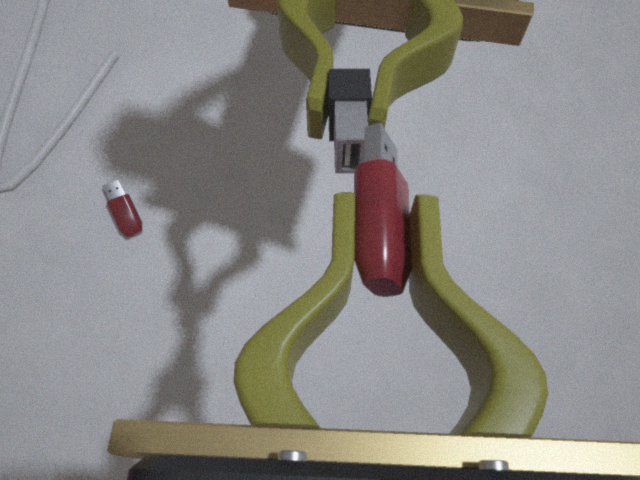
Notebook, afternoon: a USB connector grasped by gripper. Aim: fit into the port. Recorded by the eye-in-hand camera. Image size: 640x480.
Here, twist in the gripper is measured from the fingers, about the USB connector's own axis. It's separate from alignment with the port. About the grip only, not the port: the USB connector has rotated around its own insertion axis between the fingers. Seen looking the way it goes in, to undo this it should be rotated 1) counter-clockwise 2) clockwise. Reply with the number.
2
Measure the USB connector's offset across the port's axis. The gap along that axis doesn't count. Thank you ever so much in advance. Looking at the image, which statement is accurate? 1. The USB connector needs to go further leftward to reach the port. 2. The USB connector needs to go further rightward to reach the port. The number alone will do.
1
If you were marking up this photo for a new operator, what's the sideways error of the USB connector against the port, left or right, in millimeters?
Right, 8.3 mm
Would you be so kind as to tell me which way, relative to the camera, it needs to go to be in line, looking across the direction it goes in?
Away from the camera
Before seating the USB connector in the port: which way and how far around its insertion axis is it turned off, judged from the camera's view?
counterclockwise 27°
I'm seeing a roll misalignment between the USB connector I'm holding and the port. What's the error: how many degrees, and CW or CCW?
27° CCW
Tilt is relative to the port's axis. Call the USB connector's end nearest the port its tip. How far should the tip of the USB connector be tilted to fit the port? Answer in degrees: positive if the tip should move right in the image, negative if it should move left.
-3°
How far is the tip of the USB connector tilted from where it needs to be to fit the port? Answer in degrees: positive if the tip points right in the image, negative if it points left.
+3°
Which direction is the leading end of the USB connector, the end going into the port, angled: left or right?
right
